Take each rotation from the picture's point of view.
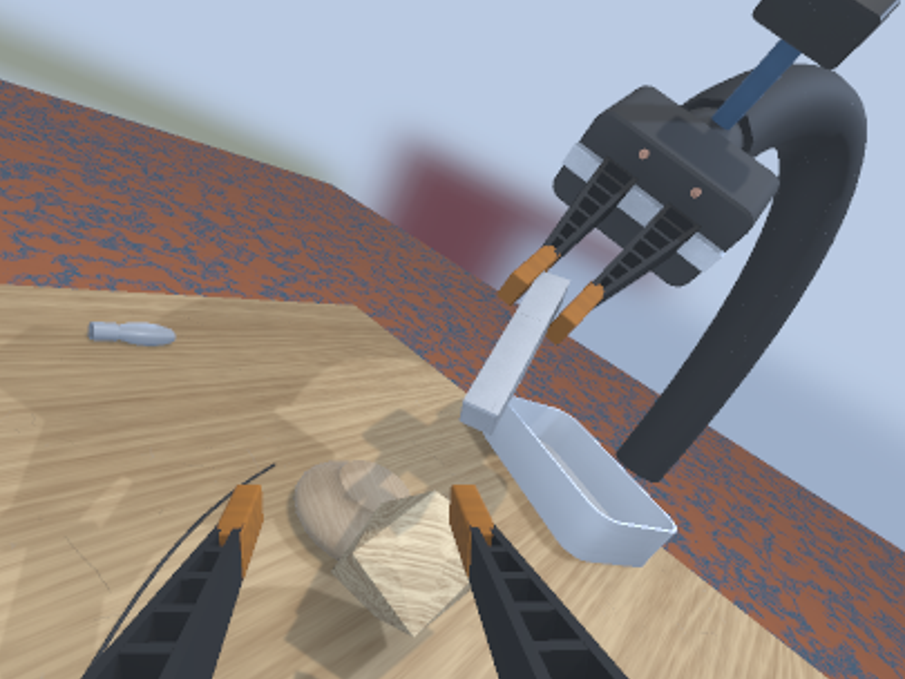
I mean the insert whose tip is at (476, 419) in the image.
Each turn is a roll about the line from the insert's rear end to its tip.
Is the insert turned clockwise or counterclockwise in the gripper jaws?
Counterclockwise
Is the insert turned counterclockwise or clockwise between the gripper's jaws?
Counterclockwise
